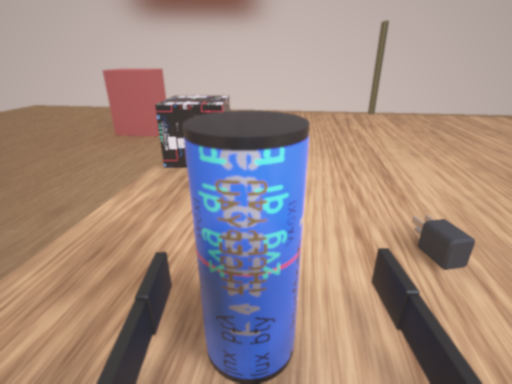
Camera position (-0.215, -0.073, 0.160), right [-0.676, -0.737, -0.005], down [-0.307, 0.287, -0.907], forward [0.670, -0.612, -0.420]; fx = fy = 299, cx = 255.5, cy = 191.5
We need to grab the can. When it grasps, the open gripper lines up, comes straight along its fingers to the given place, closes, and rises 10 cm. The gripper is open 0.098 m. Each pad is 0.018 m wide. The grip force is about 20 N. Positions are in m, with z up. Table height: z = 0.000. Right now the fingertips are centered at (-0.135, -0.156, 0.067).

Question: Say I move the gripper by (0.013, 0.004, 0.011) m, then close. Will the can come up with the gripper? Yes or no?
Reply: Yes

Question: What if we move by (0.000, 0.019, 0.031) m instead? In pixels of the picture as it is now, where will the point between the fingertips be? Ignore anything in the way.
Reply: (240, 225)

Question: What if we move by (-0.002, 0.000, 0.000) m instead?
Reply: (275, 269)

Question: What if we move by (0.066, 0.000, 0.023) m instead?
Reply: (194, 184)

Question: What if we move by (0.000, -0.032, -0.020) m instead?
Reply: (311, 271)
